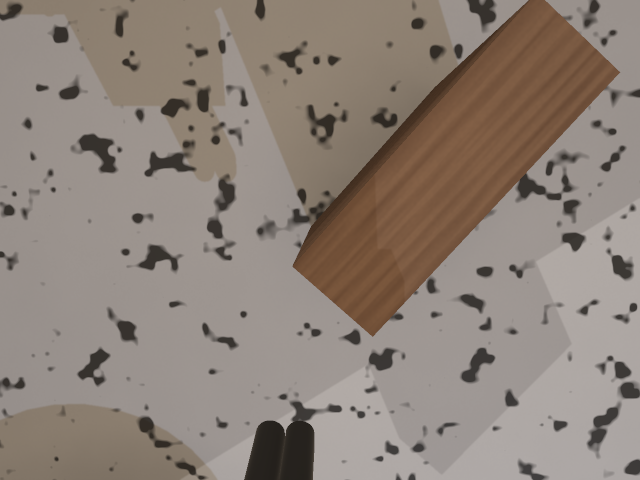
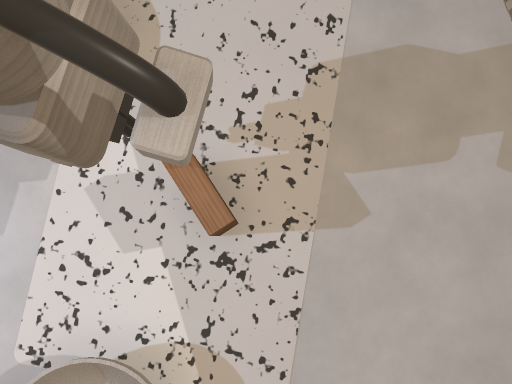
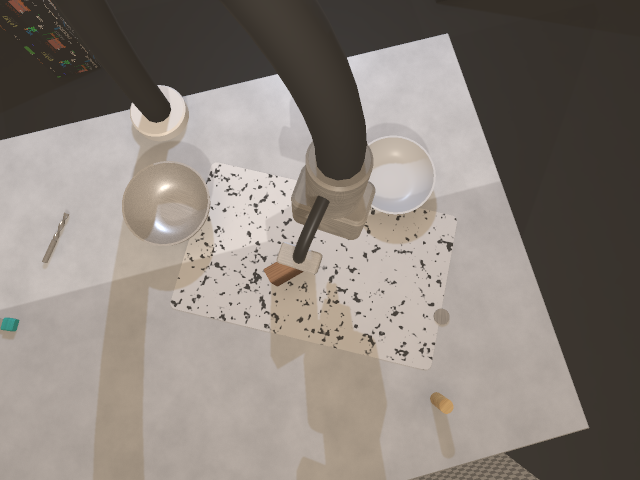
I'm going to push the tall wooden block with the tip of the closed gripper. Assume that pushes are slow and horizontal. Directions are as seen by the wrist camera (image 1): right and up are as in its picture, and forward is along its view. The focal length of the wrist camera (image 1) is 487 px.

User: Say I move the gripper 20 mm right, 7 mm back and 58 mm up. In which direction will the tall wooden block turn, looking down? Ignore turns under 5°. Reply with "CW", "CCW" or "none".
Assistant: CW

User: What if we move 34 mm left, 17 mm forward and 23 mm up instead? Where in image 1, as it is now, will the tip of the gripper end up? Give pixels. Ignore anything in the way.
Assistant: [175, 334]

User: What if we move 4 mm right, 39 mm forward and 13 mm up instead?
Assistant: [304, 350]
